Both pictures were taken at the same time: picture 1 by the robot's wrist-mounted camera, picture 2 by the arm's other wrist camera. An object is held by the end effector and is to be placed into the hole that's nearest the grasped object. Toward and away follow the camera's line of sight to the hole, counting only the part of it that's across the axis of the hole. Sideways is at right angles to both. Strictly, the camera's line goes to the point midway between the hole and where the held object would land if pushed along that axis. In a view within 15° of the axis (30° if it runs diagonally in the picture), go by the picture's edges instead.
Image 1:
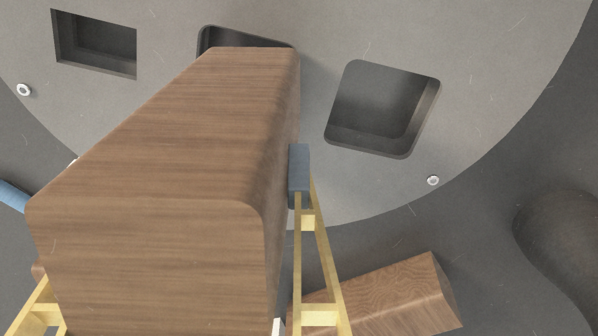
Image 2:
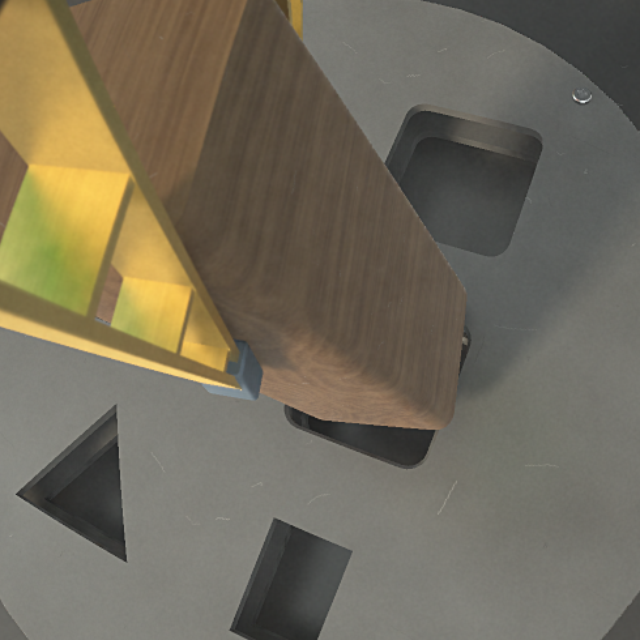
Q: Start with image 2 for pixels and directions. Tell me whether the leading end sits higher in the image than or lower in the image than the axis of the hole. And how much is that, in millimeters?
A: 5.1 mm higher
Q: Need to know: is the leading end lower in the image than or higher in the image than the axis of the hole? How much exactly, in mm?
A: 5.1 mm higher
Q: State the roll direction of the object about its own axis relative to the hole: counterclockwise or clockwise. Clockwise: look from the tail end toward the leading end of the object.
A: Counterclockwise
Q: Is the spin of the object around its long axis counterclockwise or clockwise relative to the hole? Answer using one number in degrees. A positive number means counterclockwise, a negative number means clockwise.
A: +14
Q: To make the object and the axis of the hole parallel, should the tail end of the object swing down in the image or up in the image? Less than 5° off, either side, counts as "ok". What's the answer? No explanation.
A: ok
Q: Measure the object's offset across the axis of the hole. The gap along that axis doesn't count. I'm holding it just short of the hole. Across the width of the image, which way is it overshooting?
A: To the right.
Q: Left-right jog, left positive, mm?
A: 4.3 mm
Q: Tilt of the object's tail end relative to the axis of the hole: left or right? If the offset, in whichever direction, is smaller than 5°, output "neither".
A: Left
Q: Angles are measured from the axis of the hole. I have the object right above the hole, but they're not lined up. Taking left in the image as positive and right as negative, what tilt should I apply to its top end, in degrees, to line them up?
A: -8°
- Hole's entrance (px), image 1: [243, 81]
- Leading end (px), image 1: [254, 93]
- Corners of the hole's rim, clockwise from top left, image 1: [201, 23], [299, 48], [279, 130], [193, 110]
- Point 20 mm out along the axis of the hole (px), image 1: [236, 100]
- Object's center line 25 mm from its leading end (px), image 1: [244, 112]
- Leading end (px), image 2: [387, 350]
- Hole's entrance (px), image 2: [376, 374]
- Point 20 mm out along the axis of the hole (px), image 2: [360, 356]
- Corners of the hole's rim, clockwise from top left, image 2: [337, 285], [473, 328], [419, 471], [281, 418]
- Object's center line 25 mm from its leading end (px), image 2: [355, 323]
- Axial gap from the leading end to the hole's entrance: 5.8 mm
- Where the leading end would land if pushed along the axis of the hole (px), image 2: [391, 356]
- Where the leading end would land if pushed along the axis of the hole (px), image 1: [255, 88]
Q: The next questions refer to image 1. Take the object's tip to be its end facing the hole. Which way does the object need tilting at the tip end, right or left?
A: Left
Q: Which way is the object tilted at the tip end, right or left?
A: Right
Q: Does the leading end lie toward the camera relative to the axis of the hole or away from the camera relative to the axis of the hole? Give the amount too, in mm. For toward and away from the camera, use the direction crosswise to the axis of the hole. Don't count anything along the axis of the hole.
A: 1.3 mm away
